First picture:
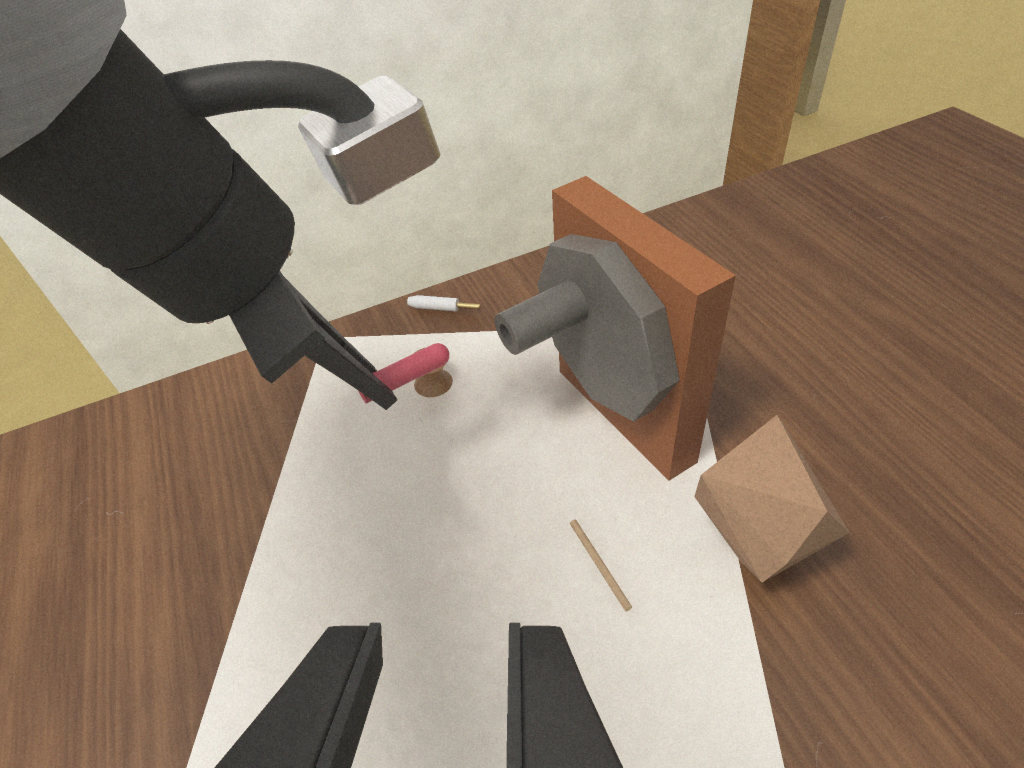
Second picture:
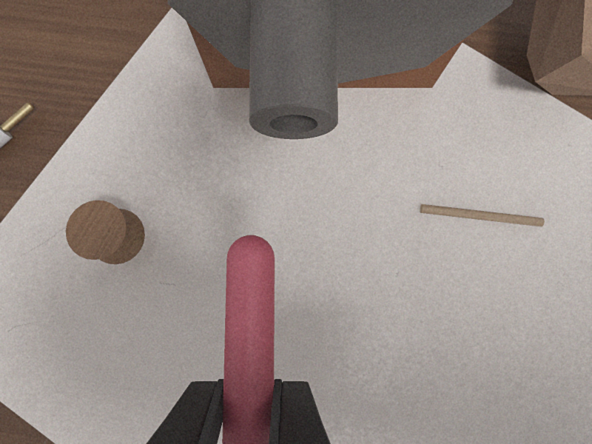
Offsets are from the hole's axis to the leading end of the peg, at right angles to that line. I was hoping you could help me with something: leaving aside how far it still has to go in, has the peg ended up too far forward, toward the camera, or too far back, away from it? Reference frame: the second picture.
back
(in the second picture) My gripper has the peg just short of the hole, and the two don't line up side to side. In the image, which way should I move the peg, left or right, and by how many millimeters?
Right, 10.6 mm
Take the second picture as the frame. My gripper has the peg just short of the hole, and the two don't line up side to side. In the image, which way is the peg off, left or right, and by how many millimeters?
Left, 10.6 mm
